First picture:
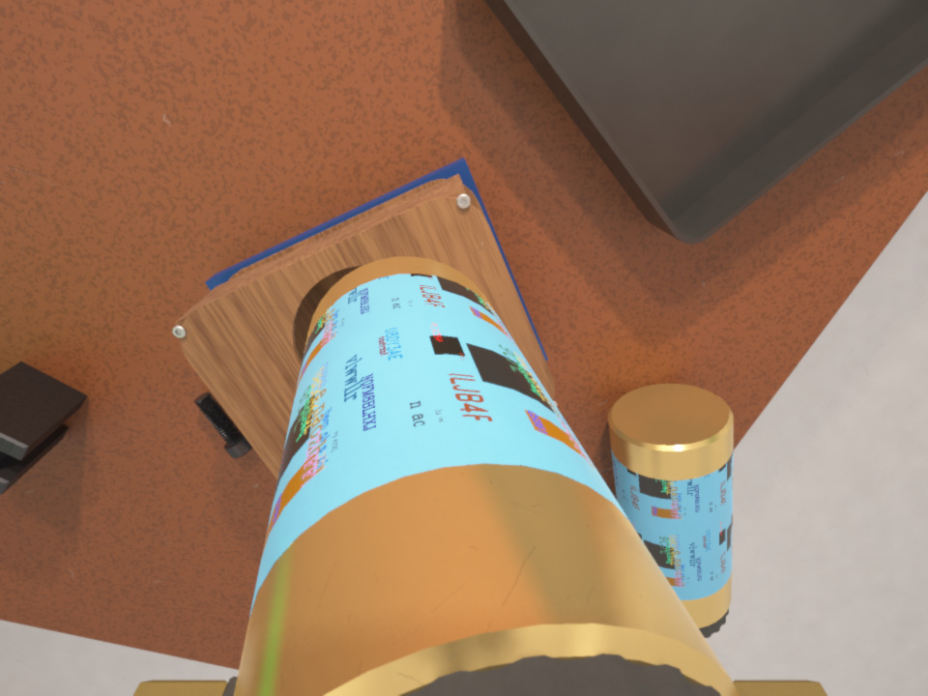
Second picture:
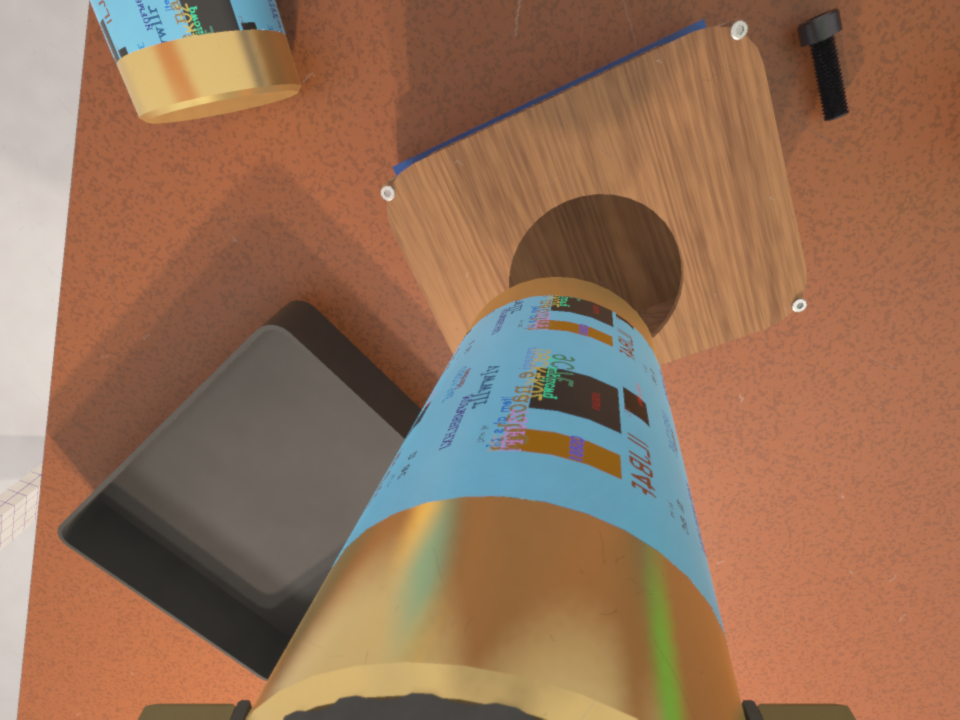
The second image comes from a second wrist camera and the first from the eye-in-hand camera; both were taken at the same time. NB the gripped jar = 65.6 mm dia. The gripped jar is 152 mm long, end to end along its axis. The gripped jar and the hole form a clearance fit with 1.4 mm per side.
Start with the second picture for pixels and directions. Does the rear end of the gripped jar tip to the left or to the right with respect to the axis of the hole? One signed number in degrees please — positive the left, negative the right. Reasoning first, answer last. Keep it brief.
Leading end at [556, 369]
50 mm back along its center line: [544, 450]
If it were straight, that would be at [568, 452]
The difference has a component of 22.7 px to the left
At about 3.86 px/mm, that's 22.7 / 3.86 = 5.9 mm
Its rear end leans asin(5.9 / 50) = 7° that way, so its leading end points to the right
Final answer: 7
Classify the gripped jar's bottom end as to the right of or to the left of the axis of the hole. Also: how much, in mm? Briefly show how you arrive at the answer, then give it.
Leading end at [556, 369], hole at [595, 283]
Gap along the axis ≈ 44.2 mm
Pushed straight in, it lands at [550, 323]
Its miss has a component of 53.8 px to the left
Scale that way ≈ 2.52 px/mm
Offset = 53.8 / 2.52 = 21.3 mm
Final answer: 21.3 mm left
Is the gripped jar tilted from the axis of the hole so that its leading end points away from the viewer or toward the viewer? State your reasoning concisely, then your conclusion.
Leading end at [556, 369]
50 mm back along its center line: [544, 450]
If it were straight, that would be at [568, 452]
The difference has a component of 6.7 px toward the viewer
At about 3.28 px/mm, that's 6.7 / 3.28 = 2.0 mm
Its rear end leans asin(2.0 / 50) = 2° that way, so its leading end points away from the viewer
Final answer: away
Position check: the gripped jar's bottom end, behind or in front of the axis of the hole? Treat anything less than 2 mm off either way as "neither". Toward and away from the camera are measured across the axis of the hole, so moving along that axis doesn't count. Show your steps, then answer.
The second picture: leading end at [556, 369], hole at [595, 283]
The first picture: leading end at [405, 347], hole at [373, 342]
Let g be the gap along the axis, d the offset away from the second picture's camera, and s the offset to the right in the second picture
s ≈ -21.3 mm
In the second picture it looks 21.4 mm out along the axis: 0.31 g + 0.94 d + 0.14 s = 21.4
In the first picture it looks -0.9 mm out along the axis: 0.42 g - 0.75 d + 0.51 s = -0.9
Solving: g = 44.1 mm, d = 11.4 mm
Final answer: behind
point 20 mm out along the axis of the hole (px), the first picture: [368, 362]
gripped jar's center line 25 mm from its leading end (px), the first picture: [411, 380]
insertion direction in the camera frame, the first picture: [-0.06, -0.43, 0.90]
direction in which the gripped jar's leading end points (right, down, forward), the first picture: [-0.18, -0.42, 0.89]
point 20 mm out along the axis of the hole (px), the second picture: [601, 299]
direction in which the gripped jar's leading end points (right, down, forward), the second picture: [0.18, -0.42, 0.89]
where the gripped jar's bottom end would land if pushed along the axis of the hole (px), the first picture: [410, 303]
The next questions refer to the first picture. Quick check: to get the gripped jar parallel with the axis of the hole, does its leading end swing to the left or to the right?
right
